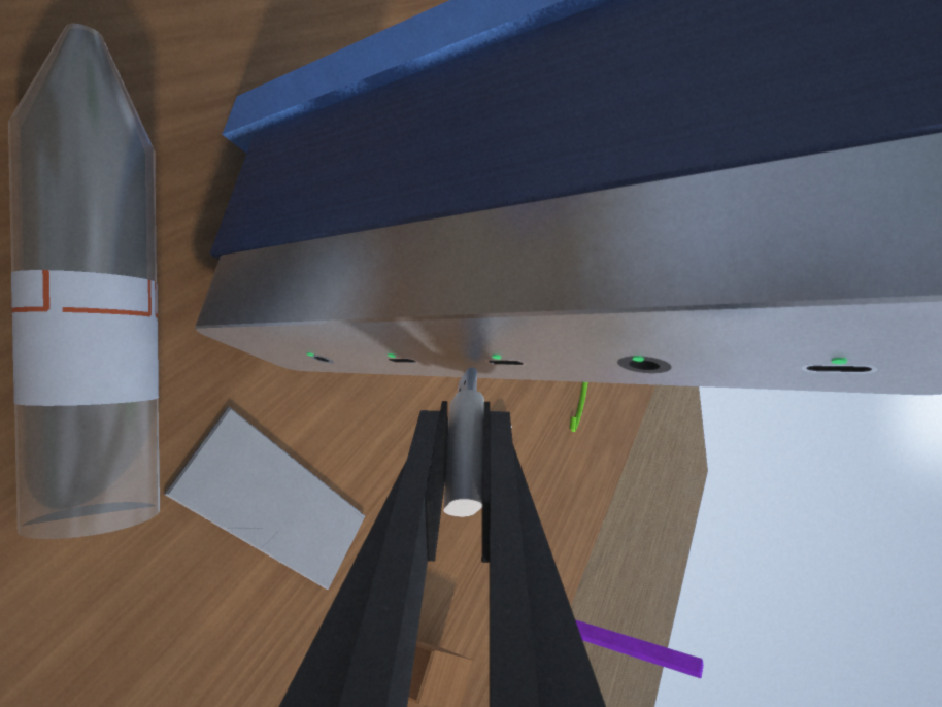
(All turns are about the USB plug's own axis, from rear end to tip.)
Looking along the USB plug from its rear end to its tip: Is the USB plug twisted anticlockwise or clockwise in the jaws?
clockwise
